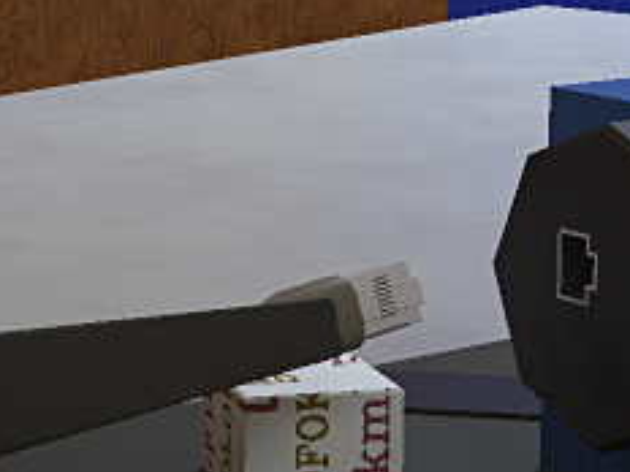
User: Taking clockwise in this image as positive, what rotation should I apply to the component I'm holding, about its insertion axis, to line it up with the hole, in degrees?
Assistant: +16°
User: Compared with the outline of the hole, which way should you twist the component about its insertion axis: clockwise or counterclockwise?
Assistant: Twist it clockwise.
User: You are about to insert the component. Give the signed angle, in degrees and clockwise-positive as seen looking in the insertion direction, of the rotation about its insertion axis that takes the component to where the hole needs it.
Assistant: +16°
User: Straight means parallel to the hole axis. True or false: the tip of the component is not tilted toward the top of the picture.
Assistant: False
